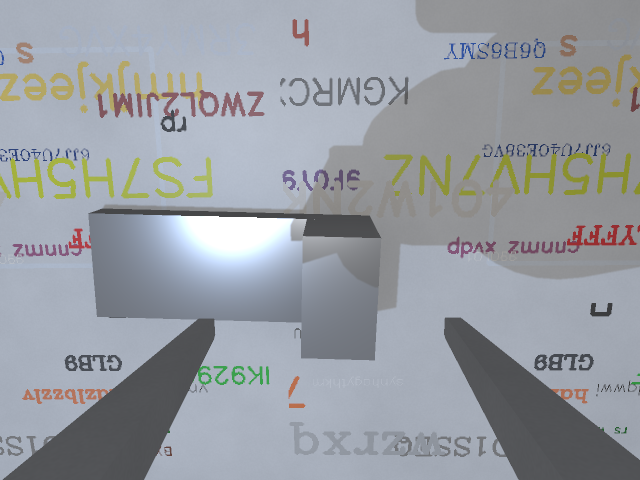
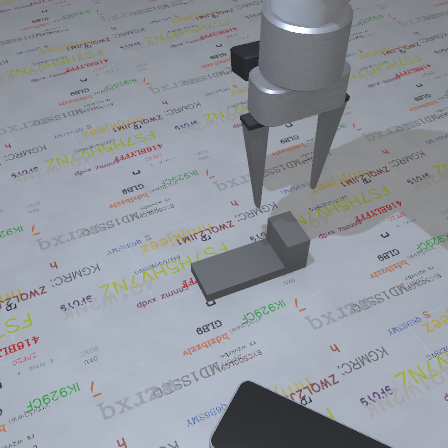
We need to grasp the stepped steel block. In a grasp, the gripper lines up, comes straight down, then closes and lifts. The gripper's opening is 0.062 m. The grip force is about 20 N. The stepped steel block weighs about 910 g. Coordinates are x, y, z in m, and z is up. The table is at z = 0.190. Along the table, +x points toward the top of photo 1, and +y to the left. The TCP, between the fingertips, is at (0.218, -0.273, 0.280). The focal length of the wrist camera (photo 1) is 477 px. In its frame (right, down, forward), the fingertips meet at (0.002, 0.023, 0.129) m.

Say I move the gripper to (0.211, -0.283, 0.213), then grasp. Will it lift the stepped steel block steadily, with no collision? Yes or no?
Yes

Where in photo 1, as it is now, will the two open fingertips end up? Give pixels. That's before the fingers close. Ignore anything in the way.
(277, 278) and (429, 277)

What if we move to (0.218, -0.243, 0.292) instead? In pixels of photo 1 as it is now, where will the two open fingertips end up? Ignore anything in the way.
(80, 345) and (332, 345)

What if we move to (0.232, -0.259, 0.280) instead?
(157, 277) and (391, 276)

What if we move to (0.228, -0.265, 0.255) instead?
(204, 267) and (400, 266)

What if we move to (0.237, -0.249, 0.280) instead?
(118, 259) and (354, 258)

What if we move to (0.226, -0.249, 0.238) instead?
(171, 259) and (347, 258)

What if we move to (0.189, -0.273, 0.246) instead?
(240, 366) and (416, 366)

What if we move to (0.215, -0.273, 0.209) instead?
(254, 267) and (403, 266)
